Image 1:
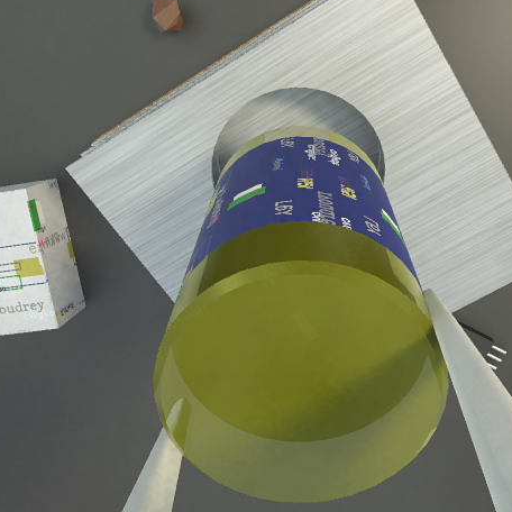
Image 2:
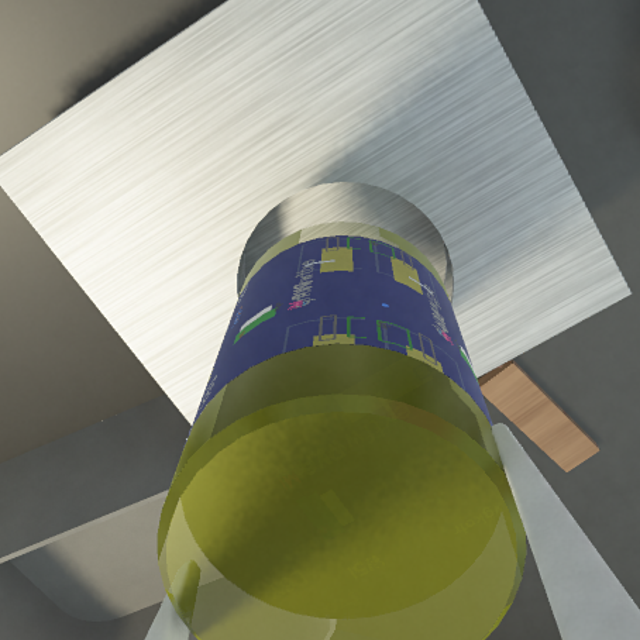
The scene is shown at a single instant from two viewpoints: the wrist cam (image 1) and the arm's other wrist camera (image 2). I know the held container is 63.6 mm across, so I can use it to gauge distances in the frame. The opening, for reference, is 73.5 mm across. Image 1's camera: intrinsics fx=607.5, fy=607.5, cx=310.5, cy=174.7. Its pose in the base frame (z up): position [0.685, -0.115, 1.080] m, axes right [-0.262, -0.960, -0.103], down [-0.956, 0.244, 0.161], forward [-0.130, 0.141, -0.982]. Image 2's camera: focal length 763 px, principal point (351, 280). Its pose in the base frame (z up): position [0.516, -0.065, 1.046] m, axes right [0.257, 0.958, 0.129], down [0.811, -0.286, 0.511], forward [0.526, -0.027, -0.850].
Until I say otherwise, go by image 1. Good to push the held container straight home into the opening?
Yes. It's lined up and straight, so push it straight in.
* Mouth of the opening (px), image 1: (298, 173)
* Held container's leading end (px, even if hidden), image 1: (299, 206)
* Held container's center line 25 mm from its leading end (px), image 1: (300, 235)
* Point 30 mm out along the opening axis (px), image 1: (298, 200)
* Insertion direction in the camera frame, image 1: [-0.01, -0.34, 0.94]
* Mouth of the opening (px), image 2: (345, 288)
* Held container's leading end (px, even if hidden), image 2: (343, 322)
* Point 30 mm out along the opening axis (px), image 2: (346, 324)
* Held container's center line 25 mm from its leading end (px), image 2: (343, 359)
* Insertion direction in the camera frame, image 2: [-0.01, -0.34, 0.94]
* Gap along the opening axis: 32 mm
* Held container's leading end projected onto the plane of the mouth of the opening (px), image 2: (343, 284)
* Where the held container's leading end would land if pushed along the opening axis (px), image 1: (300, 176)
